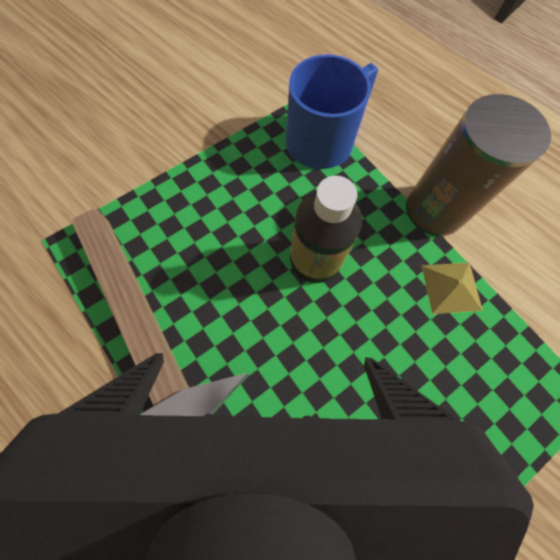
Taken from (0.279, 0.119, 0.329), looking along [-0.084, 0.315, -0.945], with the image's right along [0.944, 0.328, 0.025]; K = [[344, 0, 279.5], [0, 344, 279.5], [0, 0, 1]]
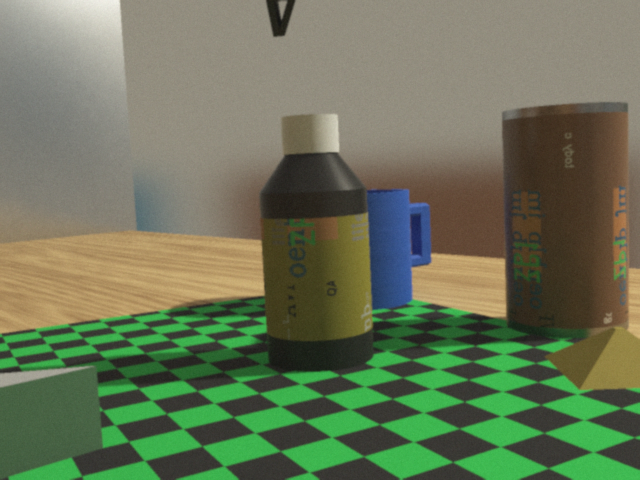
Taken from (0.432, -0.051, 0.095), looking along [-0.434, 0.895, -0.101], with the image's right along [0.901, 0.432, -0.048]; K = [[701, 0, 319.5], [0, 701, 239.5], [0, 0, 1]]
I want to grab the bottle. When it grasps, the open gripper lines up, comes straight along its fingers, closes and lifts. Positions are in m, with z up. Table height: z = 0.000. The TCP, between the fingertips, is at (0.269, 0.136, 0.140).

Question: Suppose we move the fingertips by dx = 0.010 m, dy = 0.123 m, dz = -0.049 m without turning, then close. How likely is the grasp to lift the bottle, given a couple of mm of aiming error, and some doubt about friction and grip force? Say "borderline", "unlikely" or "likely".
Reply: likely

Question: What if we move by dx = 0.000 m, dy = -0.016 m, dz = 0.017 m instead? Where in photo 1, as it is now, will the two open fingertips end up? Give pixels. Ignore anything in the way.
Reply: (138, 385) and (364, 389)

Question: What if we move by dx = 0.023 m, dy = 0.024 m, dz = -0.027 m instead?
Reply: (226, 337) and (397, 341)

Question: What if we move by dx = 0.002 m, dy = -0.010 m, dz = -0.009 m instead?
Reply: (163, 379) and (358, 382)

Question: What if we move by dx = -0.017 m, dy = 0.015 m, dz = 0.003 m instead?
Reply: (145, 319) and (341, 323)

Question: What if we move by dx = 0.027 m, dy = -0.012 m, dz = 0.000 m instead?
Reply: (200, 396) and (407, 400)

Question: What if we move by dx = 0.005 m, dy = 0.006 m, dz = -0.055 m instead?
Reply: (197, 360) and (353, 363)

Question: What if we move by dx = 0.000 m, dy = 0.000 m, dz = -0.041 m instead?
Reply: (182, 364) and (348, 368)

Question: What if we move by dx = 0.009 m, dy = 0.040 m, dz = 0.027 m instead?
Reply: (199, 279) and (415, 285)
